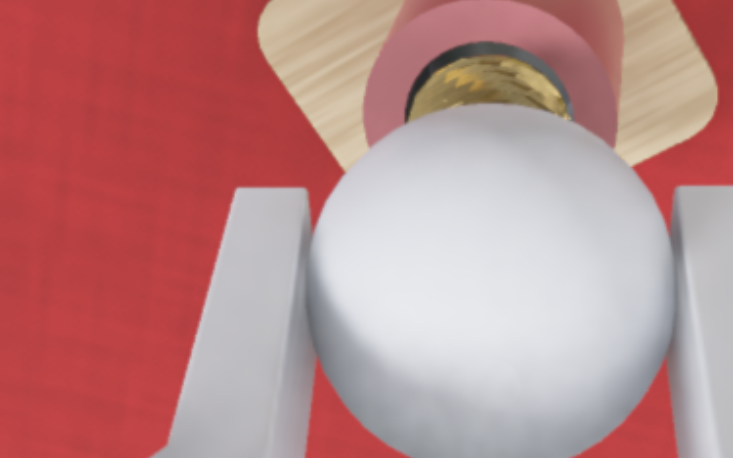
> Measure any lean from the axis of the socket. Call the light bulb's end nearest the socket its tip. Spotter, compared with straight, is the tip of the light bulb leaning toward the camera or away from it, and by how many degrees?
Away from the camera, 4°

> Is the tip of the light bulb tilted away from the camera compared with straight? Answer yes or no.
yes

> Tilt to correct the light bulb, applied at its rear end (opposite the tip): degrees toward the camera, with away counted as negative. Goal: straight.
-4°

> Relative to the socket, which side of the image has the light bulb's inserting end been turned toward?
Left

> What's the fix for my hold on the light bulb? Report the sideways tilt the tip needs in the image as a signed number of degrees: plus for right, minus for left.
5°

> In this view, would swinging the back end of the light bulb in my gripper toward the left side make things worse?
No
